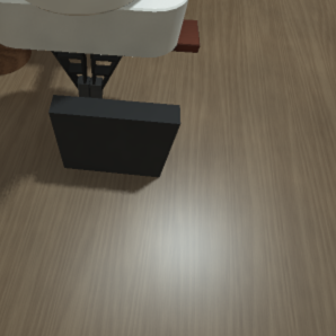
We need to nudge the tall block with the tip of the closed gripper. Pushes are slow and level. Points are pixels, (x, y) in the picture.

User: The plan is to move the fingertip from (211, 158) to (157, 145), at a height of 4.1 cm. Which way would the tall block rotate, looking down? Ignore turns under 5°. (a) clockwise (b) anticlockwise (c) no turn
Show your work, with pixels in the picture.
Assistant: In the picture, it goes mostly left.
The center of mass is at (113, 141). Projected to the push's height, it's at (113, 135).
The push's line passes through the center of mass.
Pushing left, through the center of mass, slides it with almost no turn.
Answer: c
